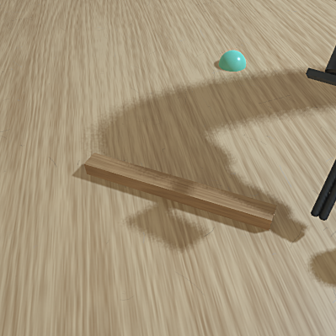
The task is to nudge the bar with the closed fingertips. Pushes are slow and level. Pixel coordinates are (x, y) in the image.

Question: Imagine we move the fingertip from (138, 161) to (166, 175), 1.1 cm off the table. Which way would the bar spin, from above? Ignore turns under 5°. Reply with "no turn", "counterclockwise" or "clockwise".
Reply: no turn
